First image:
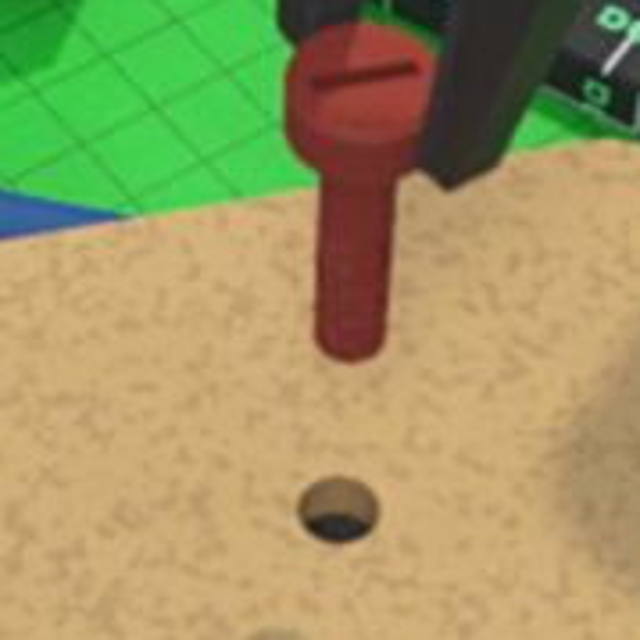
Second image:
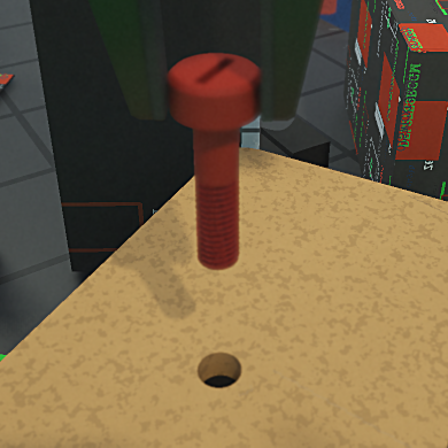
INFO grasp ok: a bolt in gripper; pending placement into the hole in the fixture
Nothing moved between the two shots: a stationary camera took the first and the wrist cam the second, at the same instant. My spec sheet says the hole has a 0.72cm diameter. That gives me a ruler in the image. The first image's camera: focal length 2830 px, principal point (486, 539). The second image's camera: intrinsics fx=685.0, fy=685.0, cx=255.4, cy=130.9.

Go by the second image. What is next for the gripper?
It's lined up and straight, so push it straight in.
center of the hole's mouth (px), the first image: (338, 510)
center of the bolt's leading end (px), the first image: (349, 336)
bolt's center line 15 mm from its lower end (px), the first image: (356, 210)
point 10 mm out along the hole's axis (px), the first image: (342, 440)
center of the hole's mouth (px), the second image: (219, 369)
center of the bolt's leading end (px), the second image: (218, 257)
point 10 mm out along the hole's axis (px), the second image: (218, 324)
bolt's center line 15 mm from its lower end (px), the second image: (216, 168)
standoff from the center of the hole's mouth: 23.4 mm
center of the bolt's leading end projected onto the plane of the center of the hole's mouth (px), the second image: (220, 370)
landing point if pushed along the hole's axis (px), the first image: (339, 508)
